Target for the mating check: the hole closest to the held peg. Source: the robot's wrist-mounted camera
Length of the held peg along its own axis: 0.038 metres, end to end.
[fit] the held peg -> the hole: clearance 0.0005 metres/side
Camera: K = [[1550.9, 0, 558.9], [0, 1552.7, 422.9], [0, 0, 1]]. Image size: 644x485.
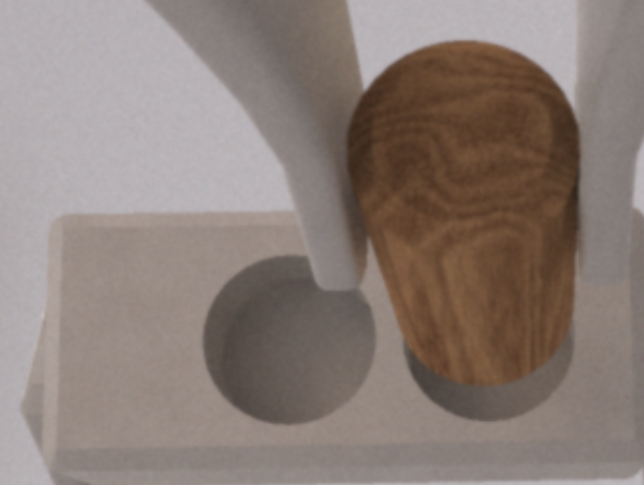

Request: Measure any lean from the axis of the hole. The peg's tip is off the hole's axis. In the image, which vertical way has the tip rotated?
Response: Down
